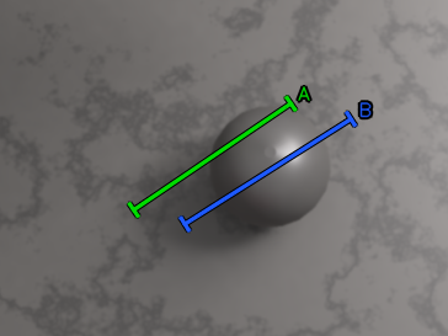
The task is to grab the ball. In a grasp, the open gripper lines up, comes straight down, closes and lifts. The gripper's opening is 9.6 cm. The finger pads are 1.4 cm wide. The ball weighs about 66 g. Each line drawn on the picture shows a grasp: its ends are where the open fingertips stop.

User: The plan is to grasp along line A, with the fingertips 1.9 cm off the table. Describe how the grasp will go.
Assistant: A finger catches its edge, and pushes it aside.
